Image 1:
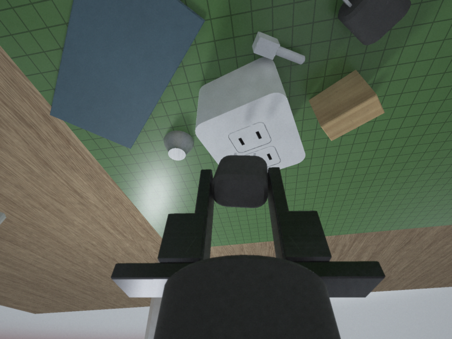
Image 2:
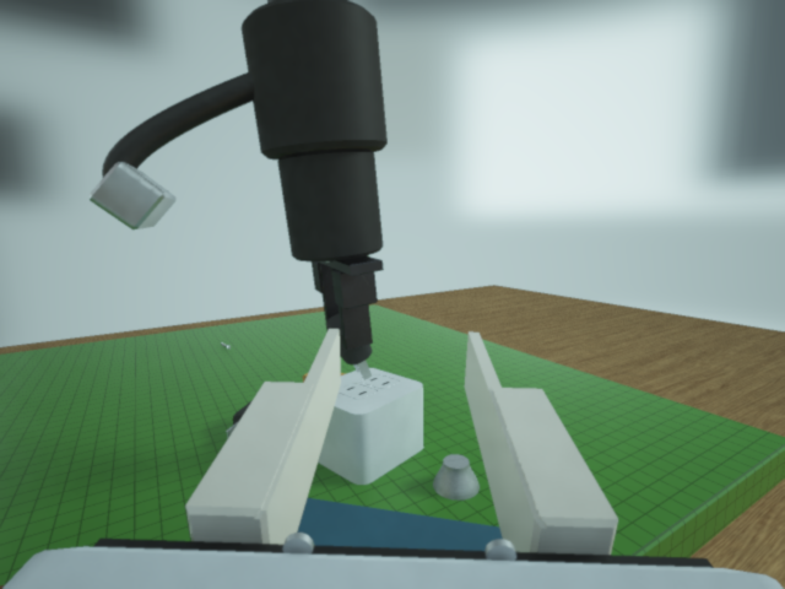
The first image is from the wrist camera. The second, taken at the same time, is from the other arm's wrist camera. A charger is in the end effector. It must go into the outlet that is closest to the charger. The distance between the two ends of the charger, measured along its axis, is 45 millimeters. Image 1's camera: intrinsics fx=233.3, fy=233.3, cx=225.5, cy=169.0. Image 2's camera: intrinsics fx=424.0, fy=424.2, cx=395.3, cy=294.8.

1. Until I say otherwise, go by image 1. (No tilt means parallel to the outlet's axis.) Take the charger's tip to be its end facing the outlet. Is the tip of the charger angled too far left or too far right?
Too far right
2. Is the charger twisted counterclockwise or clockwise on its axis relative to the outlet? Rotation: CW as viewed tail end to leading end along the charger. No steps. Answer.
clockwise
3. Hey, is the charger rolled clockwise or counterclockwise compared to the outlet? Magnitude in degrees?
22° clockwise
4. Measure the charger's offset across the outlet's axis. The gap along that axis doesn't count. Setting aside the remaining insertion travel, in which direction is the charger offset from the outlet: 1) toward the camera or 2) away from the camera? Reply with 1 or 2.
2
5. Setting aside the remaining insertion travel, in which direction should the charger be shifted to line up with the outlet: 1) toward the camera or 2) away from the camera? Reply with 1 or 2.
1
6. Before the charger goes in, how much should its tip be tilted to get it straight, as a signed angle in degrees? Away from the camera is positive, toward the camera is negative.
-23°
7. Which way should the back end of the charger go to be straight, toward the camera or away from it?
Away from the camera, by 23°.
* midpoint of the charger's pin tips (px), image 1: (245, 157)
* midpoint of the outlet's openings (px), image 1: (250, 138)
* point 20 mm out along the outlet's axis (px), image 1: (252, 159)
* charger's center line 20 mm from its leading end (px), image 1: (242, 170)
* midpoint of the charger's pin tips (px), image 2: (364, 374)
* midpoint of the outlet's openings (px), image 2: (356, 390)
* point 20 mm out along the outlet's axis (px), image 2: (355, 363)
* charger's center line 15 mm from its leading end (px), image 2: (357, 357)
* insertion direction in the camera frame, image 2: [0.02, 0.99, 0.17]
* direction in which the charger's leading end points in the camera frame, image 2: [0.29, 0.85, 0.44]
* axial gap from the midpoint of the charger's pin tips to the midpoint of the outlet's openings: 13 mm
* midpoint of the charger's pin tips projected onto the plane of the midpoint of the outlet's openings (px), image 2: (365, 391)
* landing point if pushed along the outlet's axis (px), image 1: (243, 143)
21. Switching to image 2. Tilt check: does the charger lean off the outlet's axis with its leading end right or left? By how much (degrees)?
17° right
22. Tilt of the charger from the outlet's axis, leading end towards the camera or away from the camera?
away
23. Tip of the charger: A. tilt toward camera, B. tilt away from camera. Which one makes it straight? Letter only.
A
